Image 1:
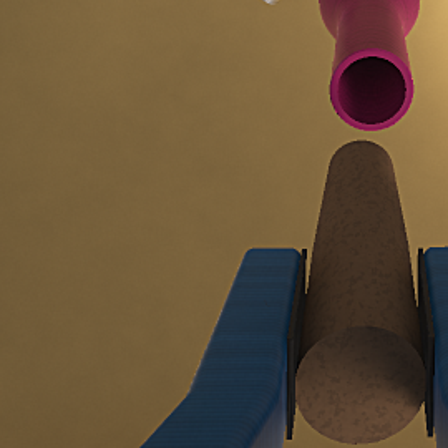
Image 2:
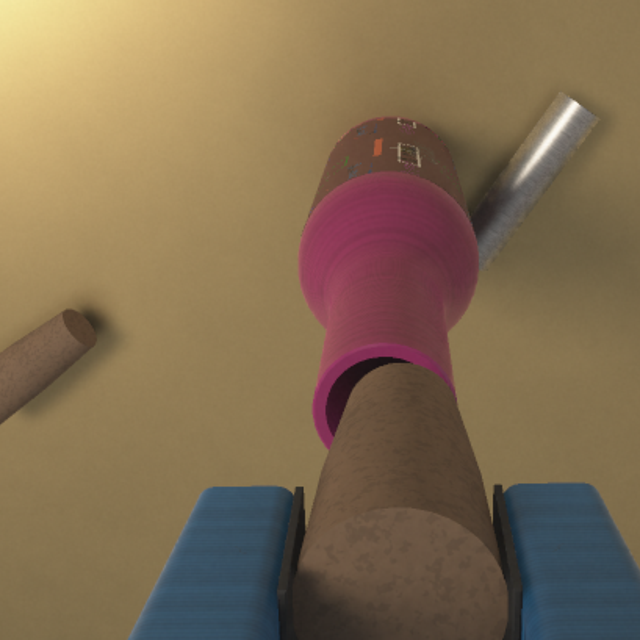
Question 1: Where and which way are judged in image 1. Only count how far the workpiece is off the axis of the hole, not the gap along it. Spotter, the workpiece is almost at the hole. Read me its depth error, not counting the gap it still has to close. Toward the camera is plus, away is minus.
-8.7 mm
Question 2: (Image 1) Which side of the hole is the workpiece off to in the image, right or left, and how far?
Left, 2.7 mm
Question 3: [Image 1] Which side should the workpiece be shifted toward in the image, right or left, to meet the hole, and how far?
Right, 2.7 mm
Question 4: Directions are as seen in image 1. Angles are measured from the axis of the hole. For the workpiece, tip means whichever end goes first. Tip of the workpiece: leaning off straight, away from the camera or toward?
Toward
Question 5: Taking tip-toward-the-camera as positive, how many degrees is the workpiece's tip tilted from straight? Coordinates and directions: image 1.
4 degrees
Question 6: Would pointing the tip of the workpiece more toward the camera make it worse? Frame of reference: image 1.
Yes
